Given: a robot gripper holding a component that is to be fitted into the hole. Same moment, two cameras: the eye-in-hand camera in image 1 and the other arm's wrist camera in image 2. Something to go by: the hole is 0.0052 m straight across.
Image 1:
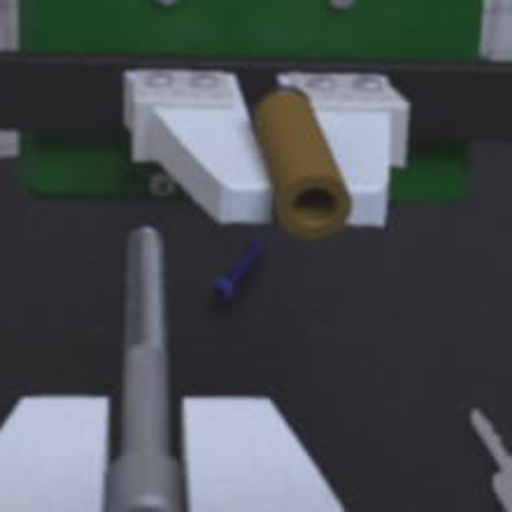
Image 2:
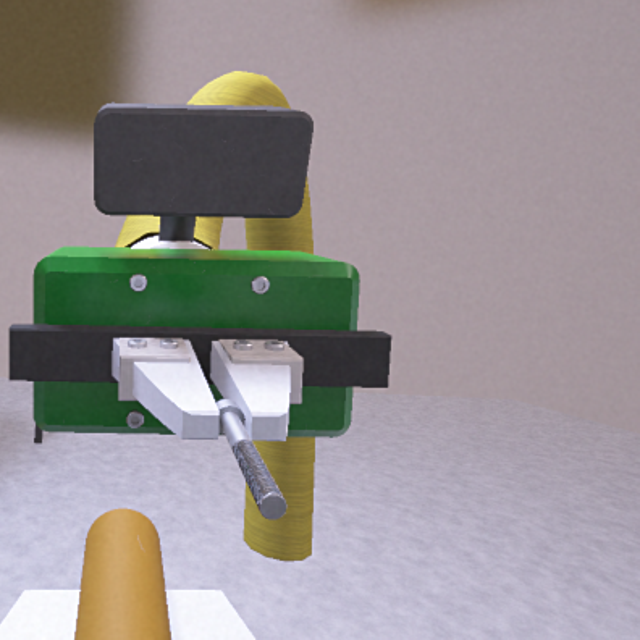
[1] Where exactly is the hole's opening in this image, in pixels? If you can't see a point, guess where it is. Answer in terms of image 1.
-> (314, 207)

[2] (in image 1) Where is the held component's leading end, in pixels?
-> (145, 242)

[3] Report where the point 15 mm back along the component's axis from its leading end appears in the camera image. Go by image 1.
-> (145, 346)

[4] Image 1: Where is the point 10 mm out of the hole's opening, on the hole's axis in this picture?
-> (335, 265)

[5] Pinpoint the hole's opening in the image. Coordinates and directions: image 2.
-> (122, 545)

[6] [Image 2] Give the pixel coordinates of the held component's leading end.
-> (273, 507)

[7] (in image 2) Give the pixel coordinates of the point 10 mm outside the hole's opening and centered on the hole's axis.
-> (122, 501)

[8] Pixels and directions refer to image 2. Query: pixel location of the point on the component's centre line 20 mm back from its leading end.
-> (239, 440)

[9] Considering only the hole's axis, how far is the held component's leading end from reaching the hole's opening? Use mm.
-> 7.6 mm

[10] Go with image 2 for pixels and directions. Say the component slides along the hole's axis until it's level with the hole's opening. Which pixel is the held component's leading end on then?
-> (291, 541)

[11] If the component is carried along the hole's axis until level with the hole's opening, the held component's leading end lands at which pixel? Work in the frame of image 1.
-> (145, 200)

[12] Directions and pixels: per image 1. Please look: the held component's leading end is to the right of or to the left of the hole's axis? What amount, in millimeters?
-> 20.5 mm left

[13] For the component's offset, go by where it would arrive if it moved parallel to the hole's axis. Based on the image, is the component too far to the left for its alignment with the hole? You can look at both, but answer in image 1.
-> Yes

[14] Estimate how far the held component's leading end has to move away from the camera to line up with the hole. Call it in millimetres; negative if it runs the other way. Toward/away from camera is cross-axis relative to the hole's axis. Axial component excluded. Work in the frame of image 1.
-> 4.7

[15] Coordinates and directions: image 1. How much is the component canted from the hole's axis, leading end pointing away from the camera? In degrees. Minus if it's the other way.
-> 3

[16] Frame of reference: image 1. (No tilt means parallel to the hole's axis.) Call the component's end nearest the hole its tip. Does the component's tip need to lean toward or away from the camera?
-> It needs to lean toward the camera.

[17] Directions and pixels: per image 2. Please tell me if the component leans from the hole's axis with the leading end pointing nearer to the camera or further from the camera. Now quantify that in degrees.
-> 3° further

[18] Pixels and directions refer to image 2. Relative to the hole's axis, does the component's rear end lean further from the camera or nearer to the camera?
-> nearer
